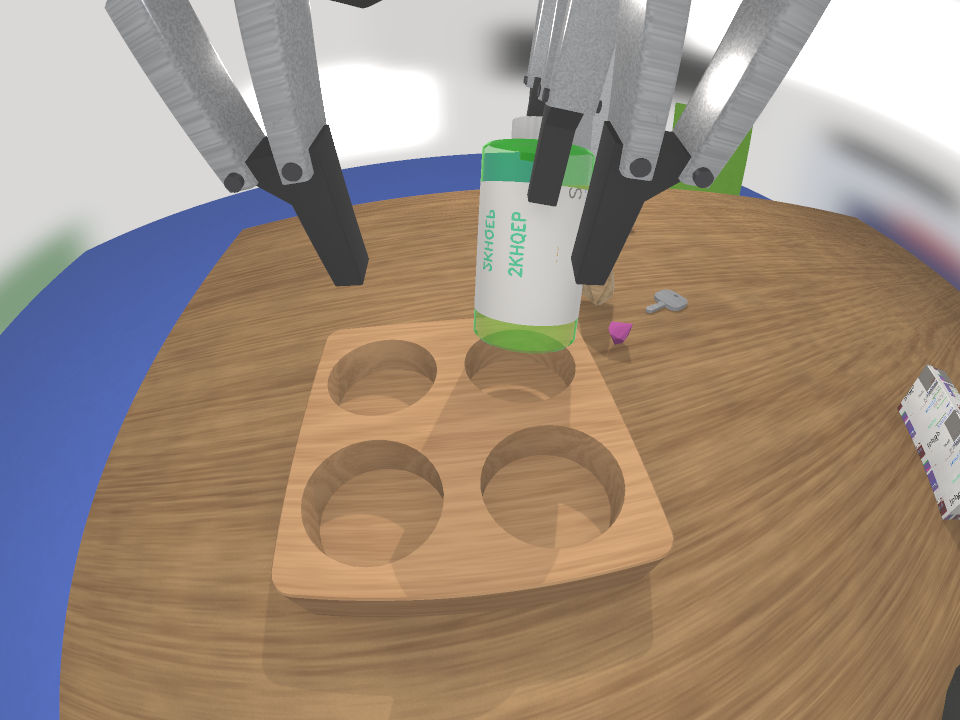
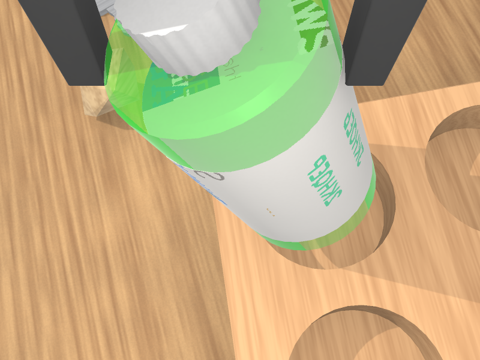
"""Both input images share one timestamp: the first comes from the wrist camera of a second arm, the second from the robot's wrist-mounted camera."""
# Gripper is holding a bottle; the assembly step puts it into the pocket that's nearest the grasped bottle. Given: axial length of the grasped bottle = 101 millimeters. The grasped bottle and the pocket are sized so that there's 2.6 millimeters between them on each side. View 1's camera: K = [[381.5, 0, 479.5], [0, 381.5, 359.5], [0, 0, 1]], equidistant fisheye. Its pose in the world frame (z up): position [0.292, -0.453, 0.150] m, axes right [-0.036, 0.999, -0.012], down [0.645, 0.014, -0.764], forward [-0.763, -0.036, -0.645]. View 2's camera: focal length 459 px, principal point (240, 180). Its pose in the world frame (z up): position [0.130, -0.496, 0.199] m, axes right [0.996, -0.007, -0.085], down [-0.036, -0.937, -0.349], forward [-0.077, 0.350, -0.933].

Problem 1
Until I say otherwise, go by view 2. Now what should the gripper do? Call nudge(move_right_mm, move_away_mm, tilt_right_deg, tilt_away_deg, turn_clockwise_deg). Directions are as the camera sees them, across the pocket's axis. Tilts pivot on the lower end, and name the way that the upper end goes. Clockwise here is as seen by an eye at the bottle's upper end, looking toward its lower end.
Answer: nudge(7.1, 0.3, 16, 1, 0)
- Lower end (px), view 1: (524, 334)
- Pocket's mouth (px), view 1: (520, 362)
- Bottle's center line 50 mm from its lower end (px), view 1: (533, 232)
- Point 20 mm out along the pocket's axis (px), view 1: (522, 329)
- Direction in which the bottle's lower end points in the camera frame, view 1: [-0.05, 0.91, 0.41]
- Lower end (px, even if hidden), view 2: (306, 185)
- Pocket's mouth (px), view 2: (322, 198)
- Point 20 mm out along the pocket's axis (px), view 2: (327, 180)
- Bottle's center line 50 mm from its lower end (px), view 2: (263, 118)
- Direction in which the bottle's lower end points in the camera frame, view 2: [0.36, 0.37, 0.86]
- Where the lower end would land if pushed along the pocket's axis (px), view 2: (304, 195)
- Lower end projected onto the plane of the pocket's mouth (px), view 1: (522, 353)
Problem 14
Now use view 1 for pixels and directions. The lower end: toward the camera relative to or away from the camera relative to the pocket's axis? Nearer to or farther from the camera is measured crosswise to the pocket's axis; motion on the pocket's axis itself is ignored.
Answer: Away
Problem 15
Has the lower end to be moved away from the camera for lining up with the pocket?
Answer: No
